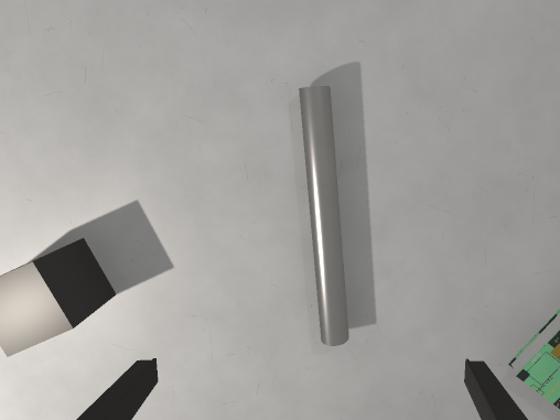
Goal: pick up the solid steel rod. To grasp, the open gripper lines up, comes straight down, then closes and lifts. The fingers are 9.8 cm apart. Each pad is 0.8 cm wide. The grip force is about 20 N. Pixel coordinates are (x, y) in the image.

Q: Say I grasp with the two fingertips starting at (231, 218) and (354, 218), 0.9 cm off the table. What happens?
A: It's held firmly, and lifts cleanly.
